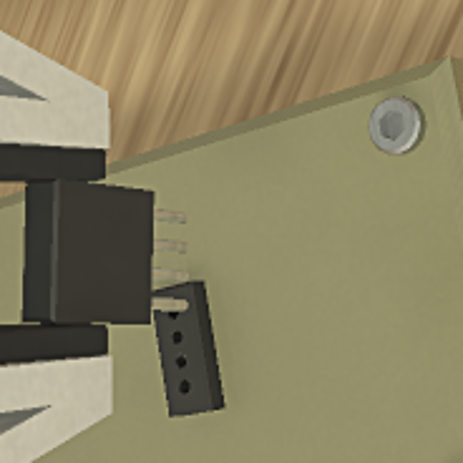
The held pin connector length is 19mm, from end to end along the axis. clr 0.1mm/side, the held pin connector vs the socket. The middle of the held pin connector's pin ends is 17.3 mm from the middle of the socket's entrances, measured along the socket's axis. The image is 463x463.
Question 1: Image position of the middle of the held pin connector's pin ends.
(184, 261)
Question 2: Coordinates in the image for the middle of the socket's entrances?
(178, 349)
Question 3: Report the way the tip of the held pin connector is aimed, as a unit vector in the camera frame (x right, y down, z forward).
[0.61, 0.07, 0.79]
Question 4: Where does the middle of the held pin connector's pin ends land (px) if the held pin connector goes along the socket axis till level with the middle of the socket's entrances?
(289, 262)
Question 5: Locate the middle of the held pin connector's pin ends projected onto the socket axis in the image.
(67, 357)
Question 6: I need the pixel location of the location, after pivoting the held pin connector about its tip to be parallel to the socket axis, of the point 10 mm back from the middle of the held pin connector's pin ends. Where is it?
(111, 260)
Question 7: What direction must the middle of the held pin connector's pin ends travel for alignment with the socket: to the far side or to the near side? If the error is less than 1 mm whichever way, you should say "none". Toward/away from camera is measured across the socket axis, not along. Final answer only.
far side
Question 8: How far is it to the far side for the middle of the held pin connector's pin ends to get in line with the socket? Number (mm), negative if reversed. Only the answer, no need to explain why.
13.8
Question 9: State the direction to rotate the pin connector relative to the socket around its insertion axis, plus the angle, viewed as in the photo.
counterclockwise, 11°
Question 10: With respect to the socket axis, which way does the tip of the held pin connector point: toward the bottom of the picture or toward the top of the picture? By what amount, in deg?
down, 2°
